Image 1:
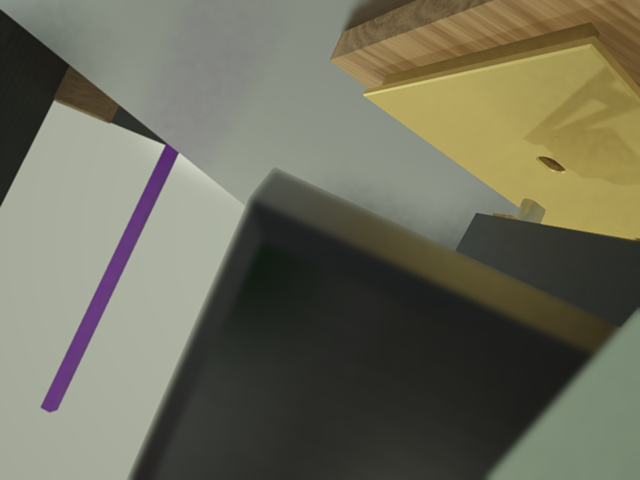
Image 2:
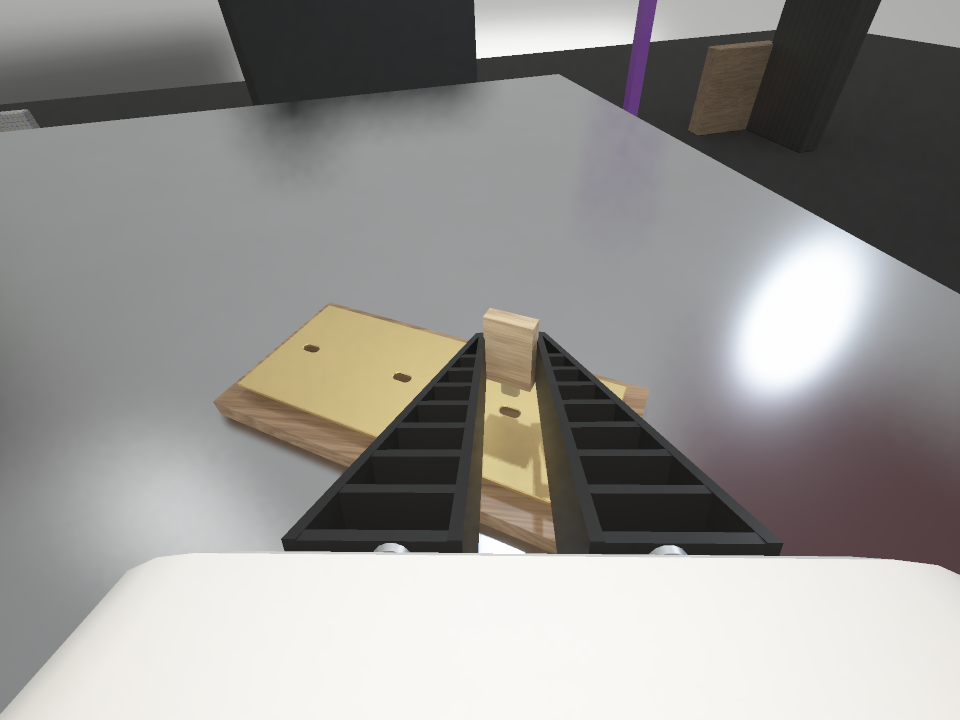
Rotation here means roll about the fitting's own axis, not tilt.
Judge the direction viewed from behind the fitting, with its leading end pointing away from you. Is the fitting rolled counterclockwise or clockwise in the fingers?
Clockwise
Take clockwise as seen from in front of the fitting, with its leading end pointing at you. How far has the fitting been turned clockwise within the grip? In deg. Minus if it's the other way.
-23.5
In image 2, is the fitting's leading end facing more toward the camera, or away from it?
Away
